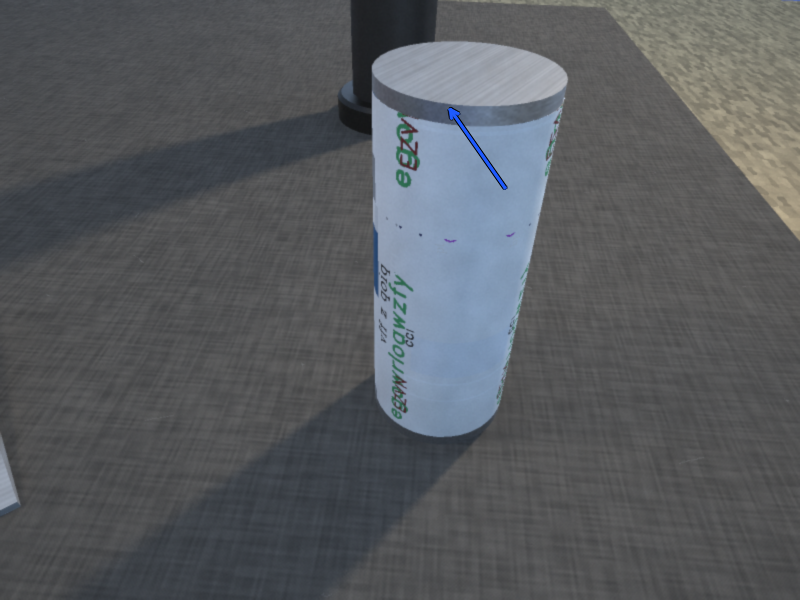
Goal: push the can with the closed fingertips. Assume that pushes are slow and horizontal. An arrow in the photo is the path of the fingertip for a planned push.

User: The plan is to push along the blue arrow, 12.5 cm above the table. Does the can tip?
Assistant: Yes.
